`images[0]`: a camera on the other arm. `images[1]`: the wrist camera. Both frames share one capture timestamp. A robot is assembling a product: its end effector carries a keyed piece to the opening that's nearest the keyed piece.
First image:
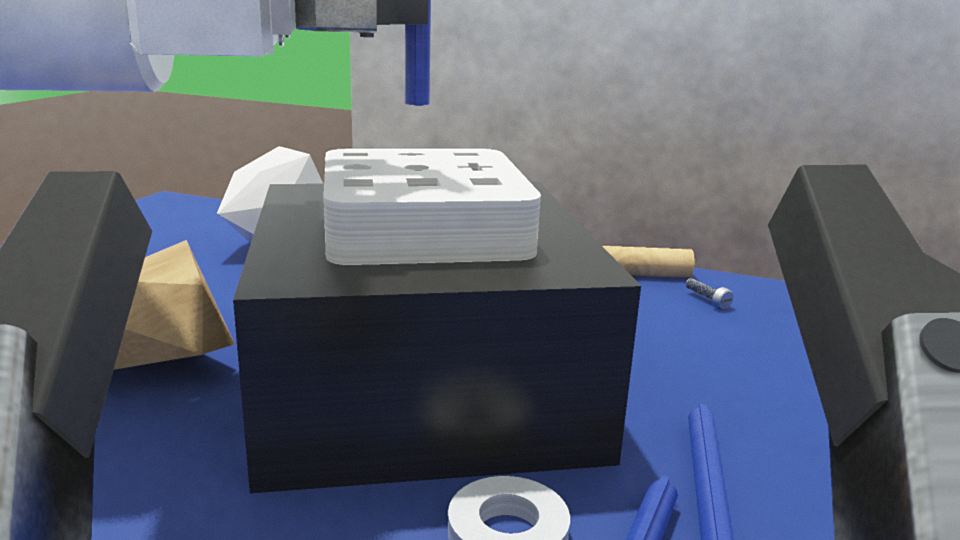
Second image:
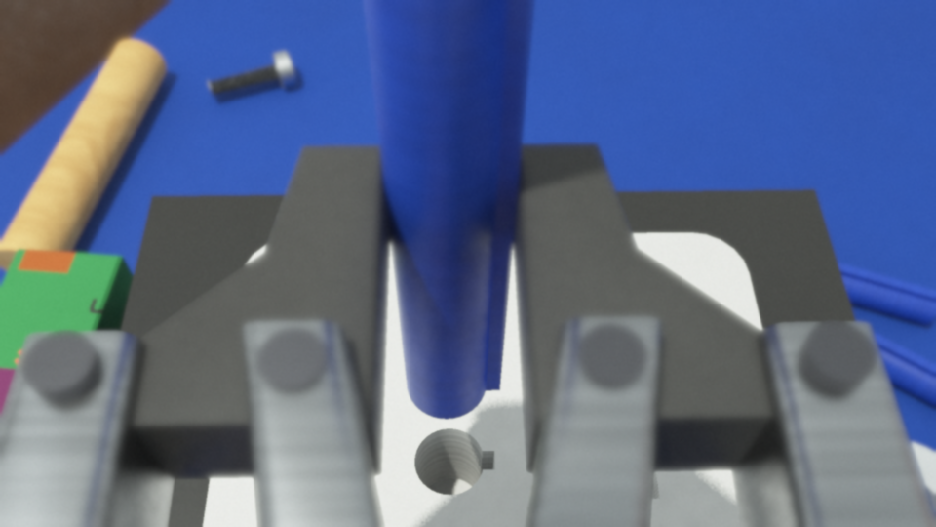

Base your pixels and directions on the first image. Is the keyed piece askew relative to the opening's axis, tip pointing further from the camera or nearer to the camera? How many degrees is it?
0°
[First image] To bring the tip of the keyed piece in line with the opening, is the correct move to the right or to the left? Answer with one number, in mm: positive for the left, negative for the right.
0
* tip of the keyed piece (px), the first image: (417, 103)
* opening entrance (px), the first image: (416, 167)
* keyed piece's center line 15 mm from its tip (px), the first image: (417, 62)
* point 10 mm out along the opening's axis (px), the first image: (417, 141)
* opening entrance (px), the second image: (449, 460)
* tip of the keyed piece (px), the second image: (446, 382)
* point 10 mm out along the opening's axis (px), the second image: (448, 431)
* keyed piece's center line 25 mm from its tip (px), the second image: (443, 260)
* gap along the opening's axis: 24 mm
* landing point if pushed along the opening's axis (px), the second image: (448, 461)
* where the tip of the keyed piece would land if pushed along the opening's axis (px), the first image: (416, 167)
